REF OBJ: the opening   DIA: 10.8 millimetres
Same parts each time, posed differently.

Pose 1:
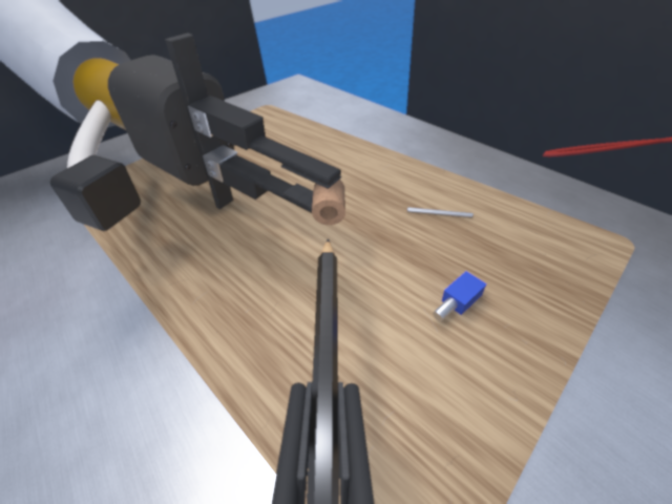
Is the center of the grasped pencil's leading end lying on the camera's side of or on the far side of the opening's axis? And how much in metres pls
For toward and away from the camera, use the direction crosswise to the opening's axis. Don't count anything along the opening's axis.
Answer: camera's side, 0.0078 m
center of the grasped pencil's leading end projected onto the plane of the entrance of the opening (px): (328, 202)

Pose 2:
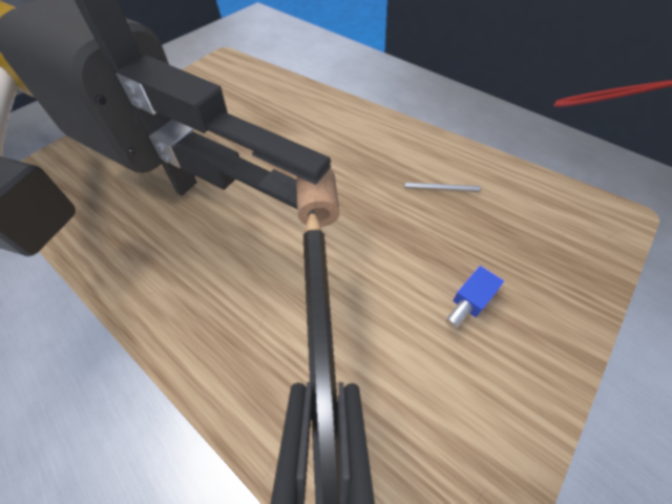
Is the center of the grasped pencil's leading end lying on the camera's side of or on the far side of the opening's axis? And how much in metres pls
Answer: camera's side, 0.0065 m
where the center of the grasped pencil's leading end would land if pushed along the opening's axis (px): (311, 206)

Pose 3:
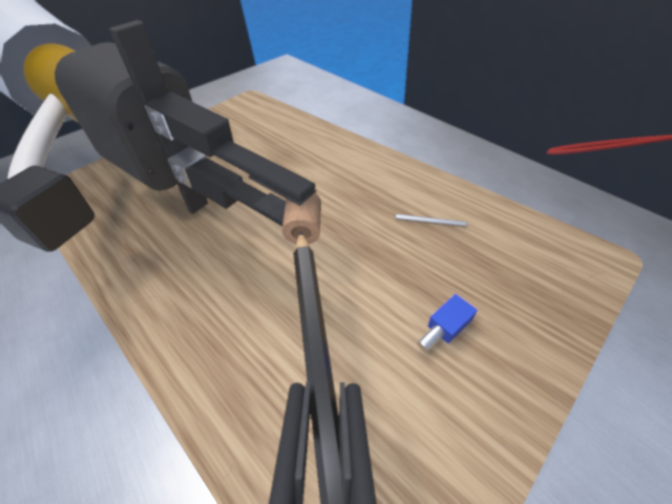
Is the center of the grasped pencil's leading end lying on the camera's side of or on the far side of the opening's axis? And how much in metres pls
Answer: camera's side, 0.0070 m
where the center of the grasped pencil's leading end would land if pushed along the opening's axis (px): (301, 223)

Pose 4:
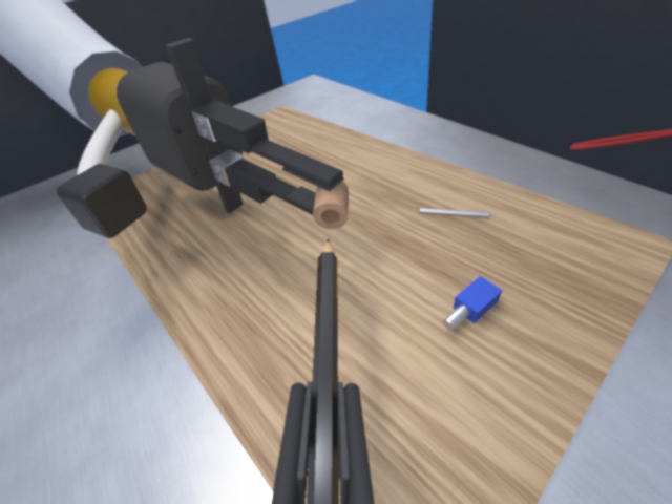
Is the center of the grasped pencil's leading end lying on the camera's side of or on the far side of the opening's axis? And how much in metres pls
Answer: camera's side, 0.0039 m
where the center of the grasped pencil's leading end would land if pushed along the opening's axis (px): (330, 211)

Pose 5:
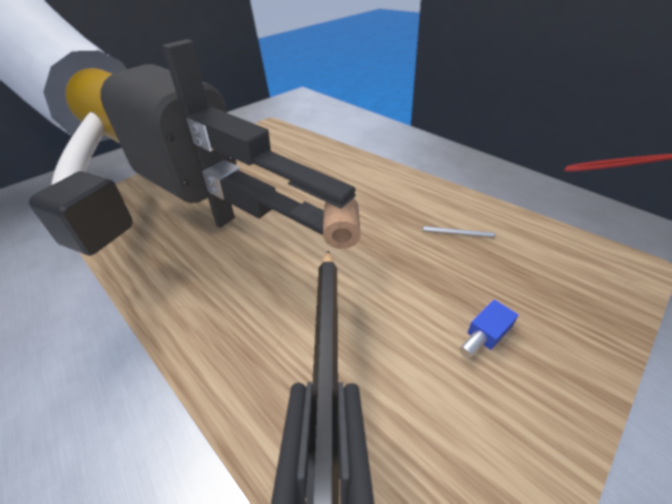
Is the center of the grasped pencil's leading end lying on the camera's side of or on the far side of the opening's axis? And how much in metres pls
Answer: far side, 0.0071 m
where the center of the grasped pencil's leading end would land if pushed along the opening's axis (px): (328, 245)

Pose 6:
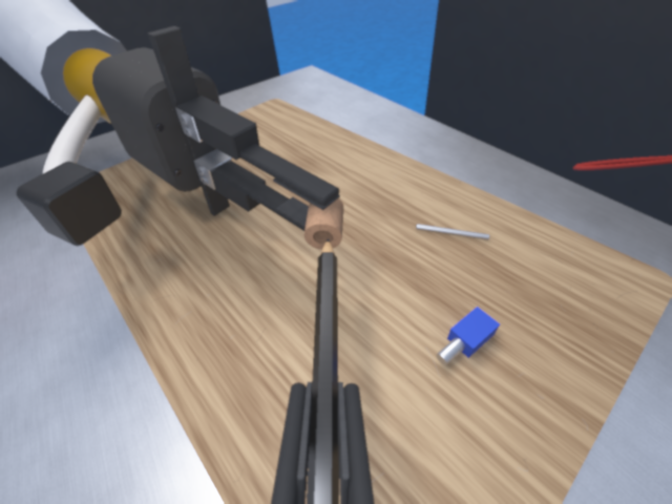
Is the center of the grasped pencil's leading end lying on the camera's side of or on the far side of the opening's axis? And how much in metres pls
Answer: camera's side, 0.0016 m
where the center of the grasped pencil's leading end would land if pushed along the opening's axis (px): (328, 235)

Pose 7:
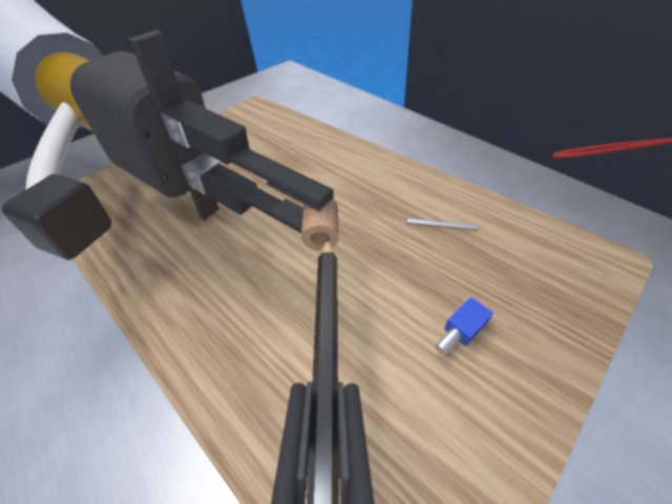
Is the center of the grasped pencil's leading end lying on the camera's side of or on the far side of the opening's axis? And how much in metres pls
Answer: camera's side, 0.0038 m
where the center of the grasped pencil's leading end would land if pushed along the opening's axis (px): (328, 233)

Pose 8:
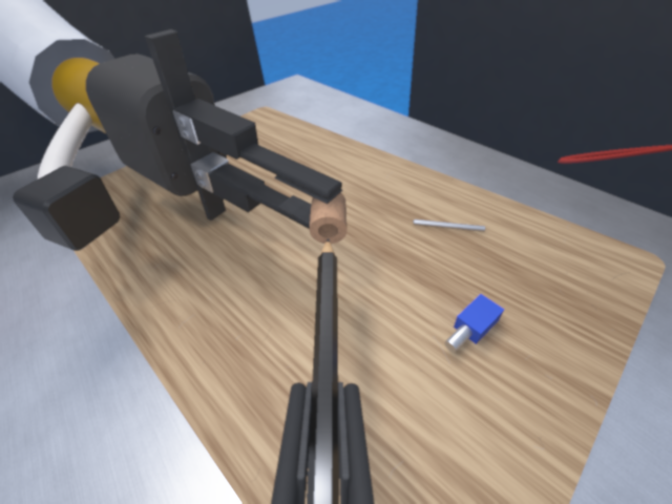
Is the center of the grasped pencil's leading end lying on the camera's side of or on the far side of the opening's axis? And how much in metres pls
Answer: 0.0000 m
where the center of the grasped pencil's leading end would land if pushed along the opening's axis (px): (328, 231)
